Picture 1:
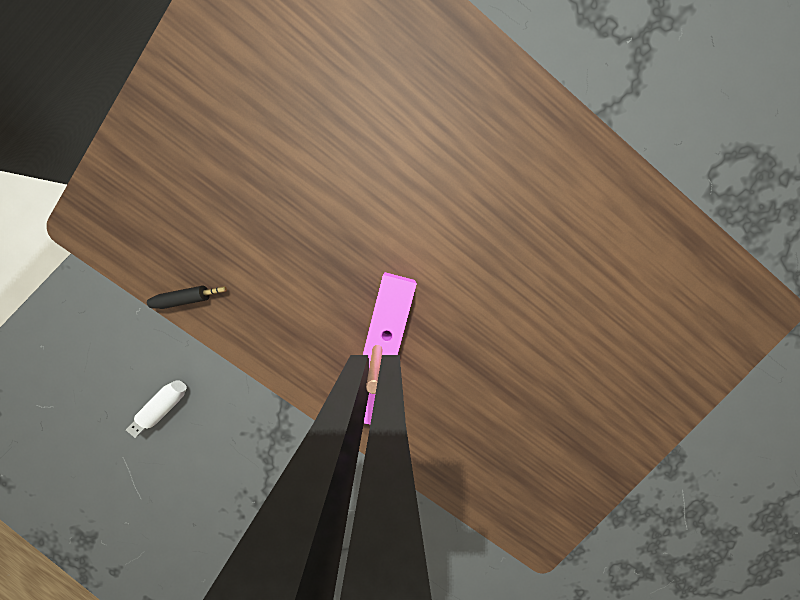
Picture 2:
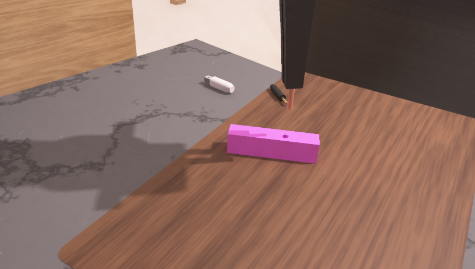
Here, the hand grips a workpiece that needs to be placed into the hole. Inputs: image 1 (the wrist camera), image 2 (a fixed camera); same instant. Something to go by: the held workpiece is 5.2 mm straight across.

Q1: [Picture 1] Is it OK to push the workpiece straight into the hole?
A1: Not yet. Swing the workpiece's tail end 2° to the left, pivoting on its tip. Move the workpiece 3 mm to the right and 1 mm away from the viewer. Then slide it straight in.
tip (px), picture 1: [377, 349]
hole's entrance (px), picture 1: [386, 336]
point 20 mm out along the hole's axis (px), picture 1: [385, 346]
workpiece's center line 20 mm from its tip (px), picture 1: [375, 365]
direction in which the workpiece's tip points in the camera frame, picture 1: [-0.04, -0.17, 0.98]
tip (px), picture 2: [289, 108]
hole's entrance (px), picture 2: [285, 136]
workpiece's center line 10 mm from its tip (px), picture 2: [290, 99]
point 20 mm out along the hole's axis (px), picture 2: [287, 118]
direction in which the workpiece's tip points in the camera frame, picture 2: [-0.04, 0.82, 0.57]
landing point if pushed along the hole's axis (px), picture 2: [286, 134]
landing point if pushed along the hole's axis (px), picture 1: [381, 333]
